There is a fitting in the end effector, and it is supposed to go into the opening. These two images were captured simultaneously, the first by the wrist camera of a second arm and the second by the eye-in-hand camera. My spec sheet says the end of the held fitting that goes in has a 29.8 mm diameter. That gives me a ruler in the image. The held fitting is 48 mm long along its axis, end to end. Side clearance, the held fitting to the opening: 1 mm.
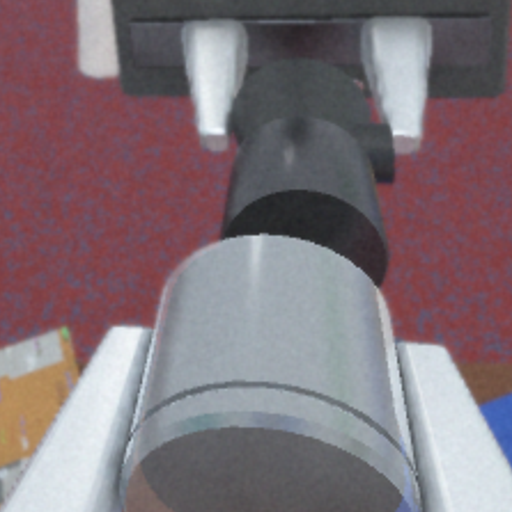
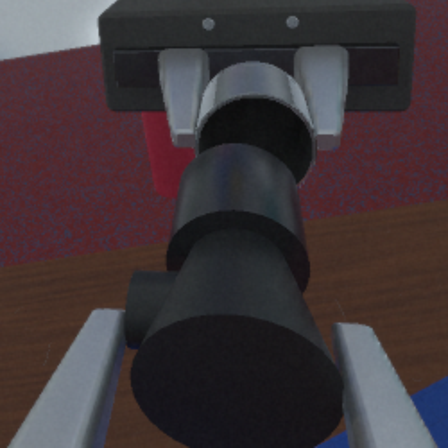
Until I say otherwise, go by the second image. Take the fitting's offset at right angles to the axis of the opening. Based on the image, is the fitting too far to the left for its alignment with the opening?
Yes
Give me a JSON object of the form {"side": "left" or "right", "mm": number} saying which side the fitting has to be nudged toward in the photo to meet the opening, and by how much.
{"side": "right", "mm": 5}
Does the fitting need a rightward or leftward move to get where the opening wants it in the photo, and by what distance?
Rightward, 5 mm
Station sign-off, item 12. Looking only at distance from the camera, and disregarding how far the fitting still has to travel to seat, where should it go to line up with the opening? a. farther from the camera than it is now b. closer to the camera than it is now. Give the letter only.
b
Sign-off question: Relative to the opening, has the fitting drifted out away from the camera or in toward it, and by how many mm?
Out away from the camera, 3 mm
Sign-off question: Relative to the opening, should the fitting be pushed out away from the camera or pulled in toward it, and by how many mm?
In toward the camera, 3 mm
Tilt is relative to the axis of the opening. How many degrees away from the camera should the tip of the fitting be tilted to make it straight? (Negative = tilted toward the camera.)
5°
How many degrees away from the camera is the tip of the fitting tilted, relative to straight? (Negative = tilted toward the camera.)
-5°
